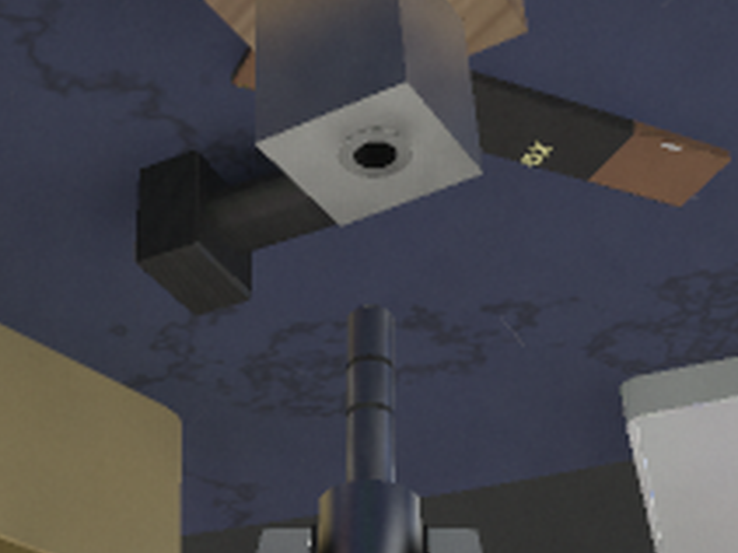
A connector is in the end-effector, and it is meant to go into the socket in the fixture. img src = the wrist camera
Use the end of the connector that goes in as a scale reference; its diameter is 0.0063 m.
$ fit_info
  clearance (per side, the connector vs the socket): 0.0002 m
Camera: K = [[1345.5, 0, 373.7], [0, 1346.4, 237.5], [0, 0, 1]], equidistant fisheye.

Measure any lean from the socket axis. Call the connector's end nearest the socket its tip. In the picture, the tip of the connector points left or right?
right
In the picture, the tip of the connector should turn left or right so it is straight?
left
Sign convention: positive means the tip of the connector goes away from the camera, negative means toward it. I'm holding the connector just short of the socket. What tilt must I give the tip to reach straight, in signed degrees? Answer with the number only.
-4.2
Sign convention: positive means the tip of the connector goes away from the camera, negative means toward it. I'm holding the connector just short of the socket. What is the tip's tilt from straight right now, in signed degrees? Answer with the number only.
4.2
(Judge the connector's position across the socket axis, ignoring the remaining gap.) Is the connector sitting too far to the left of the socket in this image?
Yes
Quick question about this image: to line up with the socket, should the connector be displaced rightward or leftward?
It should be displaced rightward.
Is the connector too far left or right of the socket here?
left
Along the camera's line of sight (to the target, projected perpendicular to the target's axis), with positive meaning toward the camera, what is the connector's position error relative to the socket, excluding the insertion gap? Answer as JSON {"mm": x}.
{"mm": -1.4}
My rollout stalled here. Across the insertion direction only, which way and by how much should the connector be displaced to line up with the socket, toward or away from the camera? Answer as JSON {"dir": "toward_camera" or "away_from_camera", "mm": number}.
{"dir": "toward_camera", "mm": 1.4}
